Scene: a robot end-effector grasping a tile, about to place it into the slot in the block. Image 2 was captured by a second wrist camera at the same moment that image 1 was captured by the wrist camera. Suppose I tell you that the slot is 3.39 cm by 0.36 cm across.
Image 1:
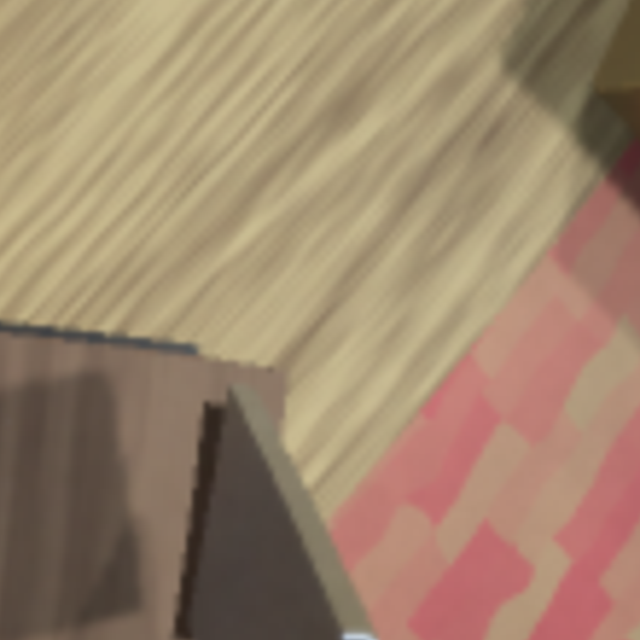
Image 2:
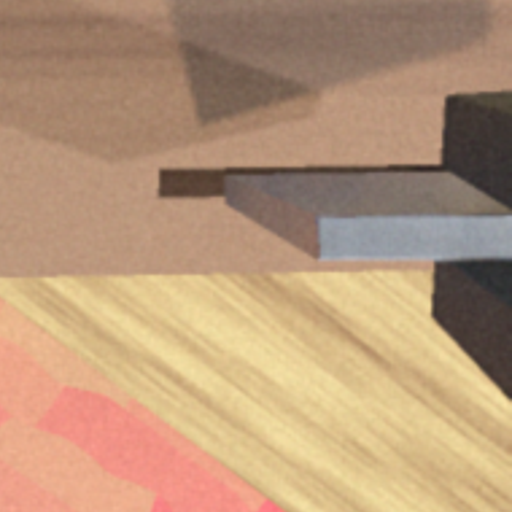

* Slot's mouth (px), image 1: (199, 525)
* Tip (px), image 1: (220, 506)
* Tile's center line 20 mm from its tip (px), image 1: (243, 571)
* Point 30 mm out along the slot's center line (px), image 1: (301, 569)
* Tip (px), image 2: (387, 187)
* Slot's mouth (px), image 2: (304, 181)
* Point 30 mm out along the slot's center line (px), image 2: (426, 274)
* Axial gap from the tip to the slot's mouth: 11.4 mm
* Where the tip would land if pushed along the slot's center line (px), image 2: (343, 156)
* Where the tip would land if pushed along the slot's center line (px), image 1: (185, 492)
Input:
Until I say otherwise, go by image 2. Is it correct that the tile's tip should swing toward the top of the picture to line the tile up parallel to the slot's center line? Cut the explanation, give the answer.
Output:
Yes
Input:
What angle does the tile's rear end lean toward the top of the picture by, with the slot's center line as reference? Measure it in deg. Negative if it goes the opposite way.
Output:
14.7
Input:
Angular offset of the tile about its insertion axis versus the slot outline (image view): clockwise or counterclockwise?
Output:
counterclockwise
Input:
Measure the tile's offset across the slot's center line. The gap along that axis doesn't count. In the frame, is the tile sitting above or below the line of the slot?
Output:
Above
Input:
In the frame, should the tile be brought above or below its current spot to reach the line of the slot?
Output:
Below
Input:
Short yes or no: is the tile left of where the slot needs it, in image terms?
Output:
No
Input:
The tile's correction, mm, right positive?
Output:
-4.2 mm
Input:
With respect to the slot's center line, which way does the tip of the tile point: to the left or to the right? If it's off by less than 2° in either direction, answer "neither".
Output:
Right
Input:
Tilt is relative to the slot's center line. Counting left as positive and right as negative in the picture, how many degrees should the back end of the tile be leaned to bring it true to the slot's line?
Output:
-14.9°
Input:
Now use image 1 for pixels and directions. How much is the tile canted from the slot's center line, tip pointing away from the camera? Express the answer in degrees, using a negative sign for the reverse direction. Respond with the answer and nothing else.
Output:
11.1
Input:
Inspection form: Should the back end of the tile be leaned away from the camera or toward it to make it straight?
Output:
The back end should be leaned 11.1° away from the camera.
